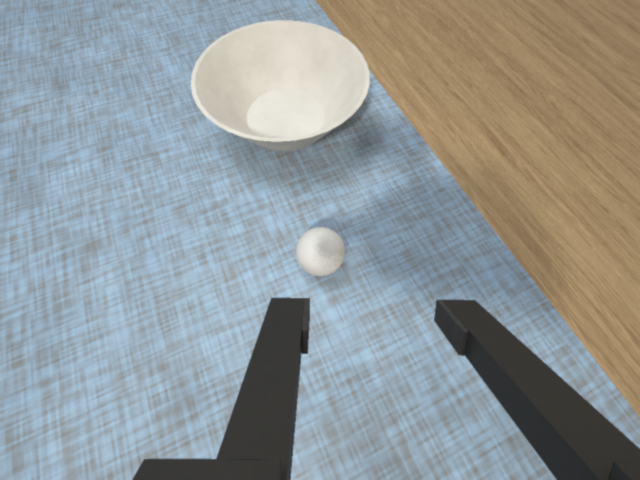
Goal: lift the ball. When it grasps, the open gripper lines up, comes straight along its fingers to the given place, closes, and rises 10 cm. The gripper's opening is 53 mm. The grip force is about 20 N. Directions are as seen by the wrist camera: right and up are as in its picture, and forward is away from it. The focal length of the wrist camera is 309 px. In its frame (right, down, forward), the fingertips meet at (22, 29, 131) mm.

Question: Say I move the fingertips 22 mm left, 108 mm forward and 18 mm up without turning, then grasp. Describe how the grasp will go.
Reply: It's held firmly, and lifts cleanly.

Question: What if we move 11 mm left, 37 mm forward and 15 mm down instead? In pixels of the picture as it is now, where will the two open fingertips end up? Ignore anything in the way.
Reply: (291, 320) and (389, 321)

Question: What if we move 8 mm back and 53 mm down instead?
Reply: (309, 446) and (441, 447)
